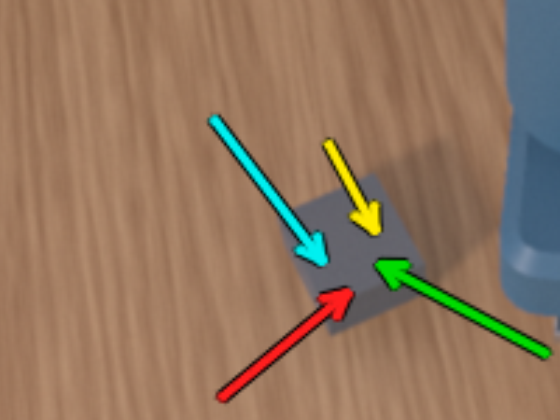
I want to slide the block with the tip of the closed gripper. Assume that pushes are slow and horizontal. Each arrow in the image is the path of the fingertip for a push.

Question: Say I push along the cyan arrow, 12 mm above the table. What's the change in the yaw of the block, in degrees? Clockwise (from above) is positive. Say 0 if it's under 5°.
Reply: -45
